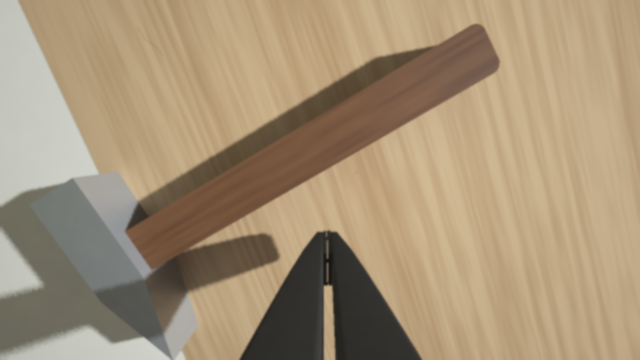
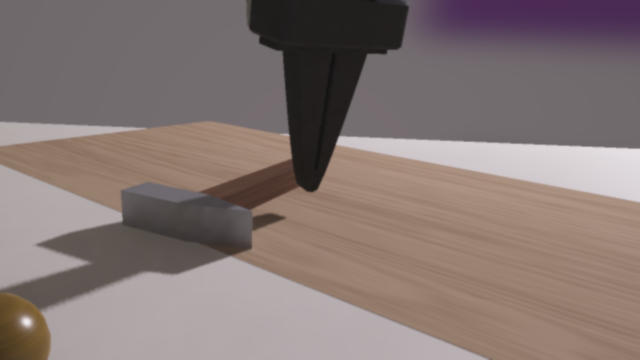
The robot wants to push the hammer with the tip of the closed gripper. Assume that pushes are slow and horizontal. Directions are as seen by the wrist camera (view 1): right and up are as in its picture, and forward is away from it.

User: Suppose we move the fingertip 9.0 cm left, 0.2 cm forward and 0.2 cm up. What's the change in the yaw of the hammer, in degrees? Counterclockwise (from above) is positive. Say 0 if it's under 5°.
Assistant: 27
